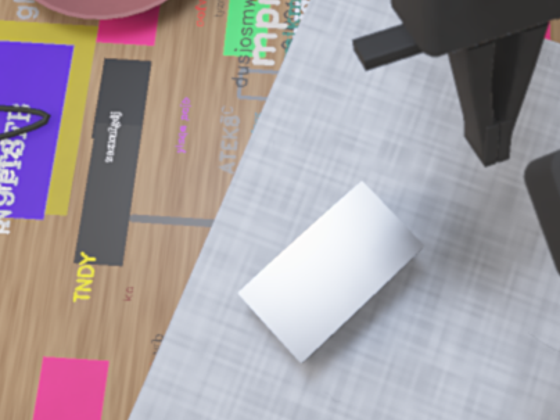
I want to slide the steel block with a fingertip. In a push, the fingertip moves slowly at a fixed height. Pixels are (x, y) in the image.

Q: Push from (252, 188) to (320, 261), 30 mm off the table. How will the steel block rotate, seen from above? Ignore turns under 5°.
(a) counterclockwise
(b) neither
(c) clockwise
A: b
